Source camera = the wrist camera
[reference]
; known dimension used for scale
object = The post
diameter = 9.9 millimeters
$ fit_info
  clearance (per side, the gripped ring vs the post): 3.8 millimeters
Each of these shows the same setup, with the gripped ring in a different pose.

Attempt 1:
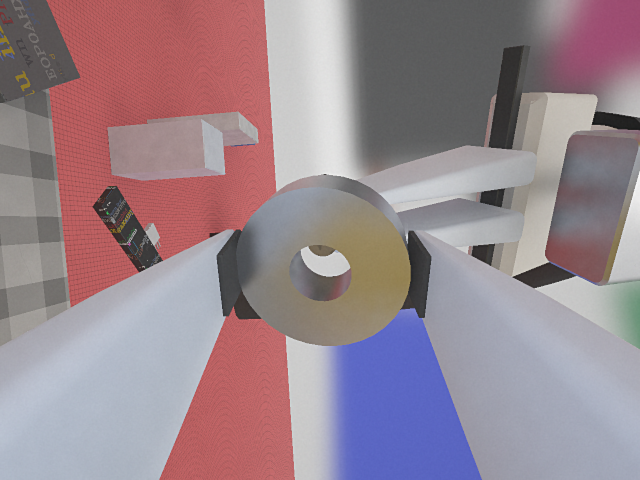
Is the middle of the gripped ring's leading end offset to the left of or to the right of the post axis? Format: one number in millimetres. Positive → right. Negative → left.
+1.7
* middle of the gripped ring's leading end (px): [327, 251]
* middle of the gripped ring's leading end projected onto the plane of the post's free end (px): [328, 246]
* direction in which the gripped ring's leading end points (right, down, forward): [0.16, -0.39, 0.91]

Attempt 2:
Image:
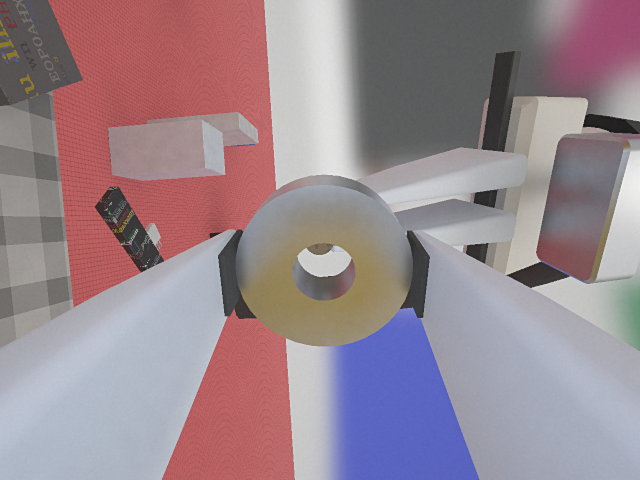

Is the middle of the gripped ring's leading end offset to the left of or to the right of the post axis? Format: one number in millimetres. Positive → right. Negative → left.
+1.9
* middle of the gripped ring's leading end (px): [324, 252]
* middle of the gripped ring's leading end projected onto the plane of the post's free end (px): [324, 242]
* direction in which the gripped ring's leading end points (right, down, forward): [0.02, -0.36, 0.93]
